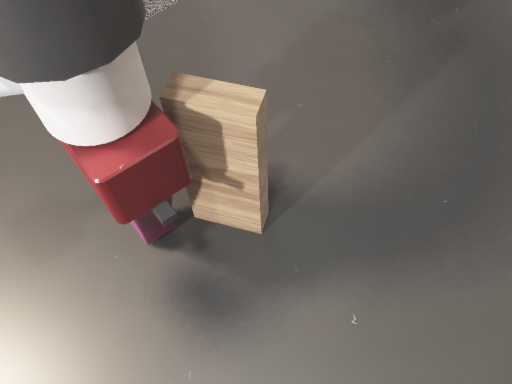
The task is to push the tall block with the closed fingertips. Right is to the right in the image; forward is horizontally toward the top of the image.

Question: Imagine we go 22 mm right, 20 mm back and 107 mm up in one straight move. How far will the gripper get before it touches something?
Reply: All the way
